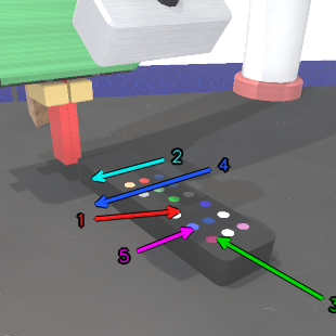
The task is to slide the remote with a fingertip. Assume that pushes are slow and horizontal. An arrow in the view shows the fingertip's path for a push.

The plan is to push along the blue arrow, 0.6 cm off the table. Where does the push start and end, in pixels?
From (209, 169) to (97, 204)

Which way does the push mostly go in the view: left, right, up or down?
left

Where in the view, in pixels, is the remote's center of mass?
(162, 203)

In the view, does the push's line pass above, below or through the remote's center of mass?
Above it

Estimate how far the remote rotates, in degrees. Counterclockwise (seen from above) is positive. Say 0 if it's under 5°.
39
